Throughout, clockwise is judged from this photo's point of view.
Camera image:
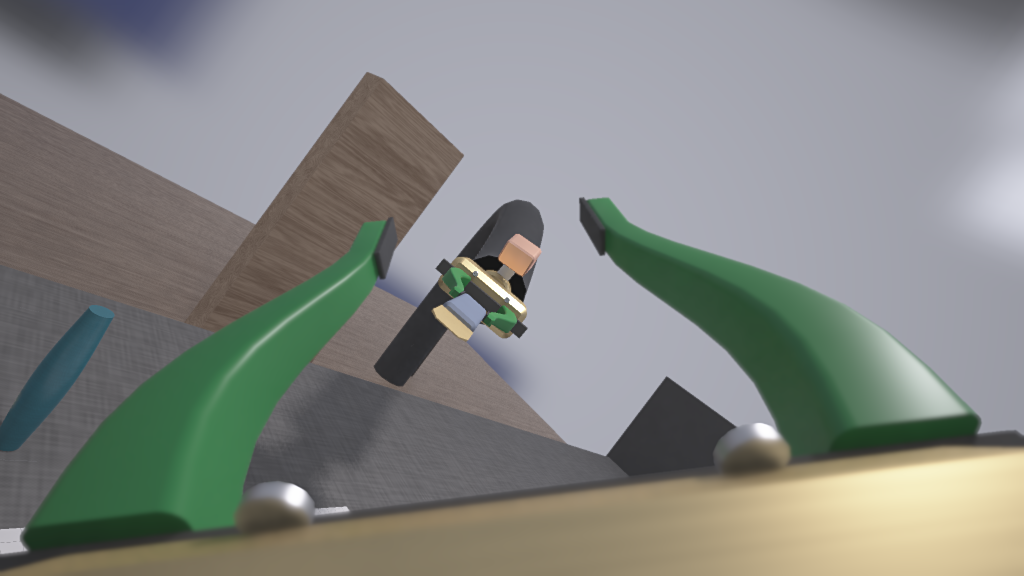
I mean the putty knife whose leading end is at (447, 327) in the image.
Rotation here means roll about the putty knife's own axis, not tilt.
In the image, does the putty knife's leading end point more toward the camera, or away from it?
toward
